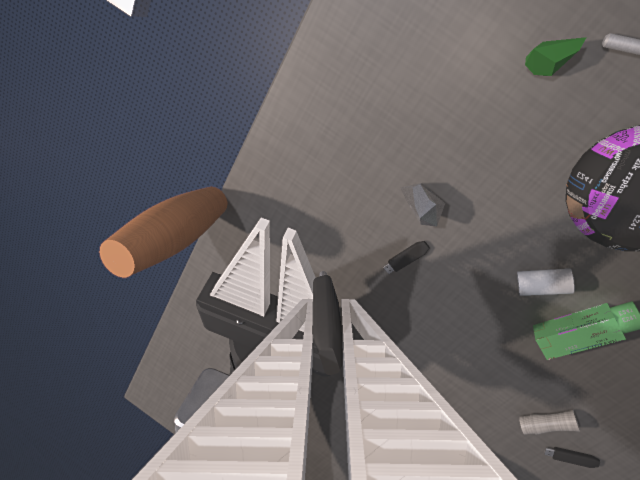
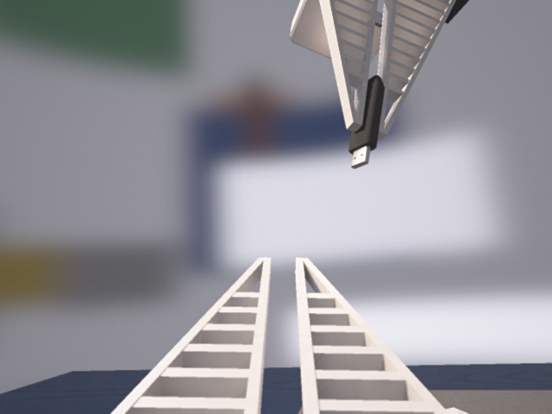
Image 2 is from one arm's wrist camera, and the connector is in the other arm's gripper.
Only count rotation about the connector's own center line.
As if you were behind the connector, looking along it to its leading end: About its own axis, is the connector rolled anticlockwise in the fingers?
Yes
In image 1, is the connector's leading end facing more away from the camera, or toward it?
Away
